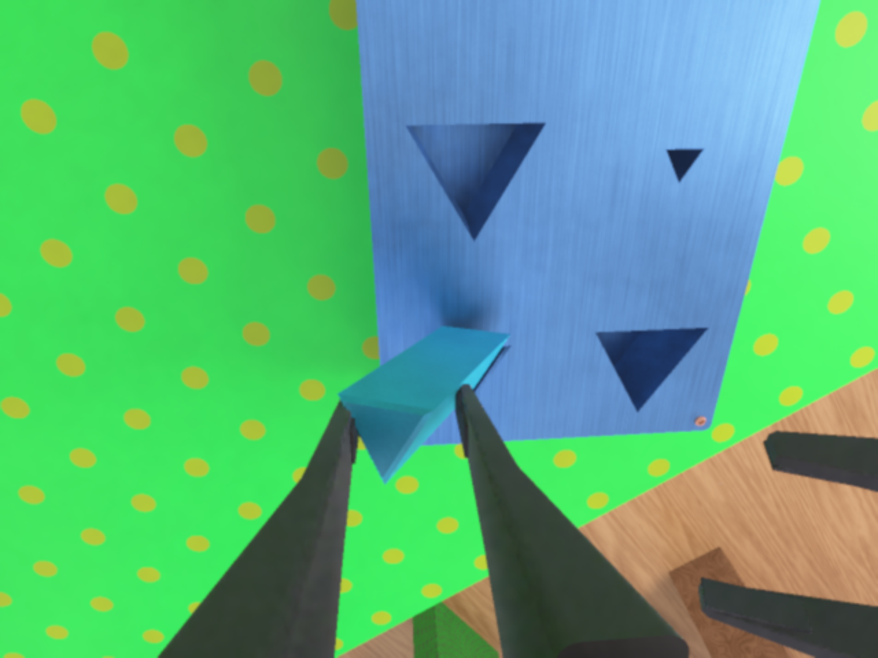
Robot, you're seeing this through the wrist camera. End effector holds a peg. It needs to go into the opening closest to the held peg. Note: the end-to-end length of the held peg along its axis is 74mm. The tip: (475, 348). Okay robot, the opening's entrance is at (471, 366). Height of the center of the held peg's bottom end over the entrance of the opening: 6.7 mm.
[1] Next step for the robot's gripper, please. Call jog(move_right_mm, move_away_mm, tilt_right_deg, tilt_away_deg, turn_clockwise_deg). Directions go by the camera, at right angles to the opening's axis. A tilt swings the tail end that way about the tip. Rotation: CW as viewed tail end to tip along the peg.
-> jog(-3.0, 10.9, 21, 19, 0)
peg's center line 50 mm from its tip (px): (421, 397)
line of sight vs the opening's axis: 31.9 degrees
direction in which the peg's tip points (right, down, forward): [0.35, -0.23, 0.91]
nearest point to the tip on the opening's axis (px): (474, 376)
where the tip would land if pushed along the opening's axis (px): (473, 339)
